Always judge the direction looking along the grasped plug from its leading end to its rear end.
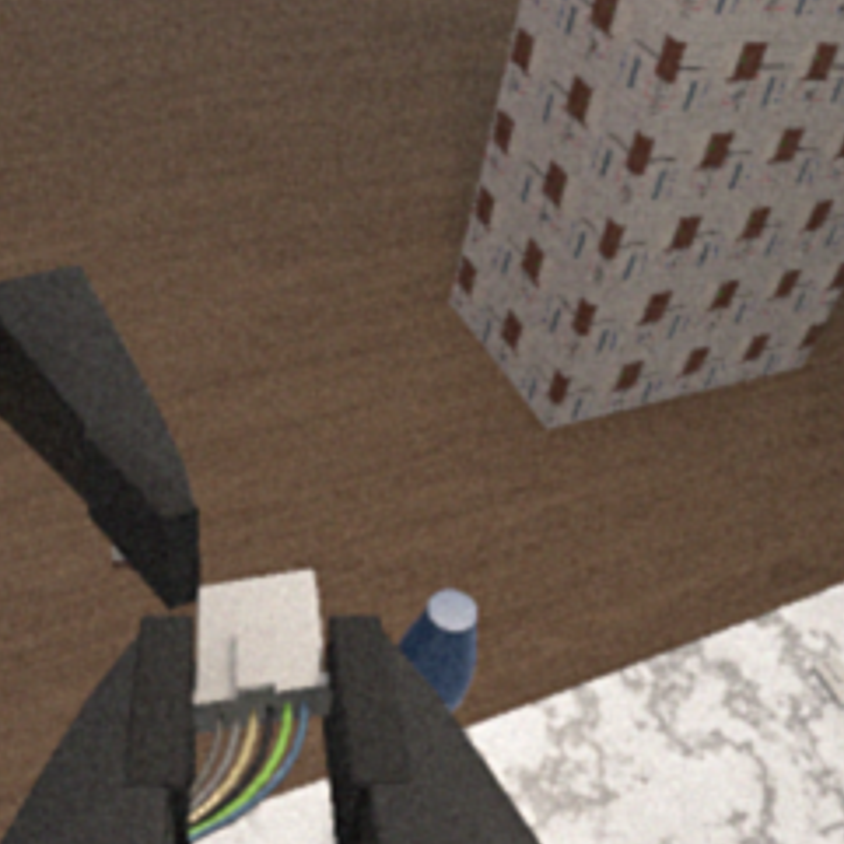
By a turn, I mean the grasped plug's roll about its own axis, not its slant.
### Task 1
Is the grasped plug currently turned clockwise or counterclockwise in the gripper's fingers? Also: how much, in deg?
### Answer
12° clockwise
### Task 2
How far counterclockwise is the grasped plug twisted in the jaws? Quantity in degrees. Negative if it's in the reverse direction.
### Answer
-12
